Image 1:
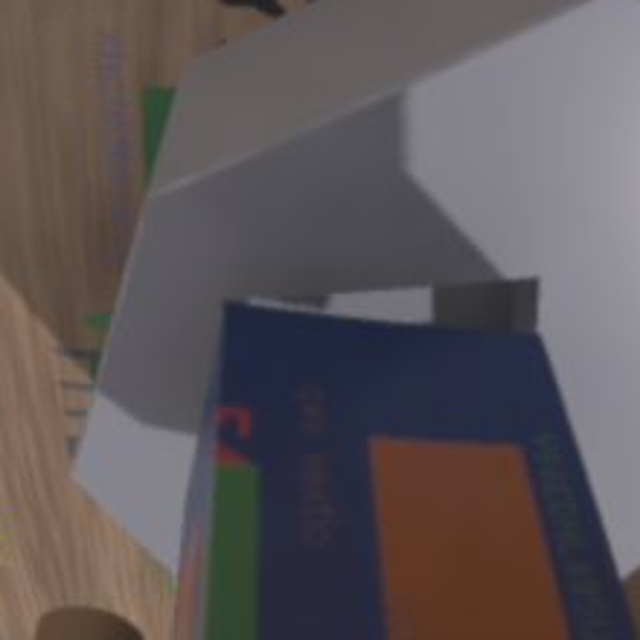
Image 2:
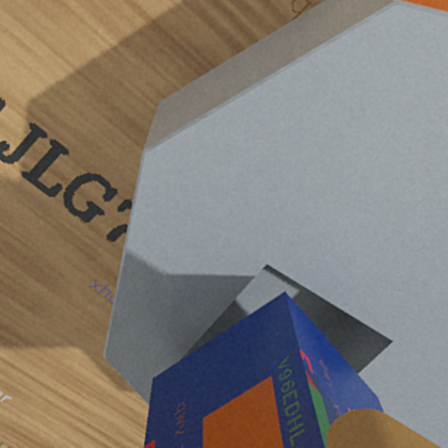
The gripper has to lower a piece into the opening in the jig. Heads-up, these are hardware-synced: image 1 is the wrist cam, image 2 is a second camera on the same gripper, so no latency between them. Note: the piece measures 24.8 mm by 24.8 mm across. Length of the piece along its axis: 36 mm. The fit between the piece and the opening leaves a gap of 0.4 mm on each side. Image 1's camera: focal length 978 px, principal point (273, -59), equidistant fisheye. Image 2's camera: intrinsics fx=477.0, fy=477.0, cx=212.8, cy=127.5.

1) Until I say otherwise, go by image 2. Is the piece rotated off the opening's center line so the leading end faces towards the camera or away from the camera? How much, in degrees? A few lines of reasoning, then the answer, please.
If it were straight, the piece would be seen about 50° from end-on
It's seen about 46° from end-on
Its back end leans 50 - 46 = 4° towards the camera, so its leading end points away from the camera
Answer: Away, 4°

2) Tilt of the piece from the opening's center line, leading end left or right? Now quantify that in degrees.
Left, 1°

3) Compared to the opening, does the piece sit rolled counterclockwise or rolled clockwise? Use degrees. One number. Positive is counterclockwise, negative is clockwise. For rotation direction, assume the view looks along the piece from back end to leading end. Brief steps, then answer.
Across its leading end, its midline runs from (203, 426) to (333, 345)
Matched to the opening, that would run from (219, 437) to (317, 332)
So it's rolled about 16° clockwise
Answer: -16

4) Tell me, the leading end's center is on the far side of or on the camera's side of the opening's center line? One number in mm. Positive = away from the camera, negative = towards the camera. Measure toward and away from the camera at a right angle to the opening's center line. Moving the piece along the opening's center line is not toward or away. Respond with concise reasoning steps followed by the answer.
Image 2: leading end at (266, 387), opening at (280, 355)
Image 1: leading end at (352, 429), opening at (387, 398)
Let g be the gap along the axis, d the offset away from image 2's camera, and s the offset to the right in image 2
s ≈ -3.0 mm
In image 2 it looks 4.0 mm out along the axis: 0.73 g + 0.69 d + 0.02 s = 4.0
In image 1 it looks -3.0 mm across the axis (right is positive): -0.71 d + 0.7 s = -3.0
Solving: g = 4.4 mm, d = 1.3 mm
Answer: 1.3
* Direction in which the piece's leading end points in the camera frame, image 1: [0.00, -0.32, 0.95]
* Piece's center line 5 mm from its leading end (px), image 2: (270, 415)
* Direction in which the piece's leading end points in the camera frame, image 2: [-0.02, -0.30, 0.95]
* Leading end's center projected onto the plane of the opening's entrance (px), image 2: (263, 363)
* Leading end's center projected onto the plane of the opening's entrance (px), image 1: (352, 391)

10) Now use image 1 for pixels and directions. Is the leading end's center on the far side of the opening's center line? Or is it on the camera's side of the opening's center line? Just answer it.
Camera's side
